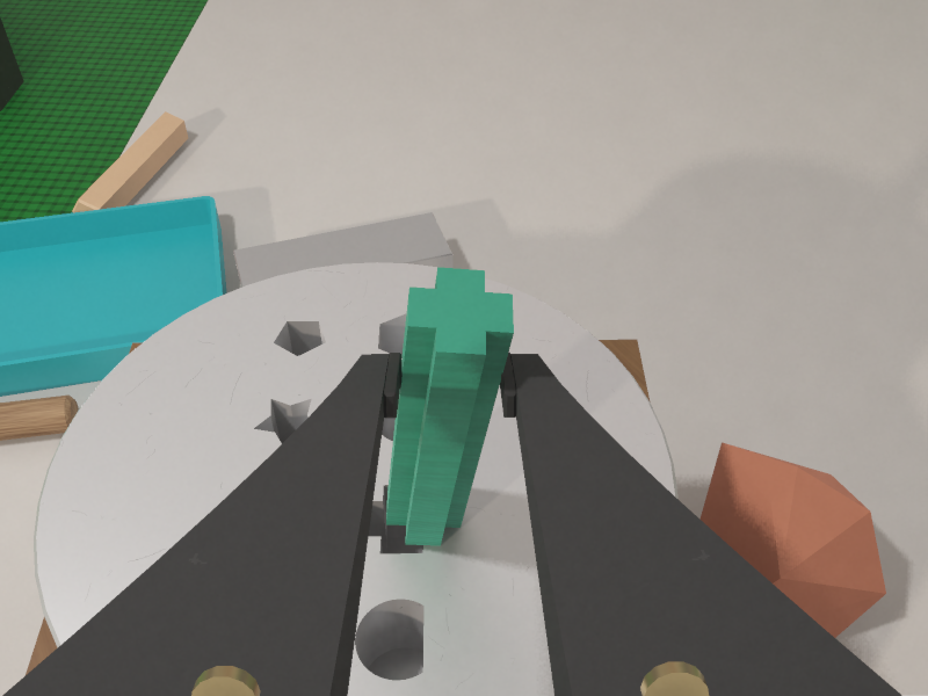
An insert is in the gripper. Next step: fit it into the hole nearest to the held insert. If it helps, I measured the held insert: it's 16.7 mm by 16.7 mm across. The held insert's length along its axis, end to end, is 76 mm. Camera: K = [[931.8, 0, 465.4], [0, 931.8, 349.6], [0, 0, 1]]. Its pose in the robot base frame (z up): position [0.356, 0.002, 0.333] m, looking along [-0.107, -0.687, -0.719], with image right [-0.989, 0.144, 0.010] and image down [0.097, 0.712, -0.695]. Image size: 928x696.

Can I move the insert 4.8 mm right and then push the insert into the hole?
Not yet. That move goes the wrong way. Swing the insert's top 5 deg left and 10 deg away from the camera, pivoting on its tip. Move the insert 4.8 mm left. Then guide it straight in.
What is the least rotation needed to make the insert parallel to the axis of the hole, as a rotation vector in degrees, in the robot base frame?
[10, 5, 0]
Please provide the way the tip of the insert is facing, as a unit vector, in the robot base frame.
[0.08, -0.18, -0.98]
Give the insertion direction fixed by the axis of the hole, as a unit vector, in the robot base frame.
[0.00, 0.00, -1.00]
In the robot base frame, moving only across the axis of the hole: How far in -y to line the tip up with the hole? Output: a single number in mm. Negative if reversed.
-0.2
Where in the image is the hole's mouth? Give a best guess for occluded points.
(402, 518)
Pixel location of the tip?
(423, 510)
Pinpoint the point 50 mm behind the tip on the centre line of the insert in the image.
(445, 395)
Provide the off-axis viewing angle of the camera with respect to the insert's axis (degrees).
25 deg
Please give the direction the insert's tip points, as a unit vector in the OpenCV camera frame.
[-0.12, 0.56, 0.82]
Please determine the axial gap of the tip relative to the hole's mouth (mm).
2.0 mm
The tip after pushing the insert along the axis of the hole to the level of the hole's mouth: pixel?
(423, 515)
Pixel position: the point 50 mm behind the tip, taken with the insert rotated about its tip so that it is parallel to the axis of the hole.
(417, 357)
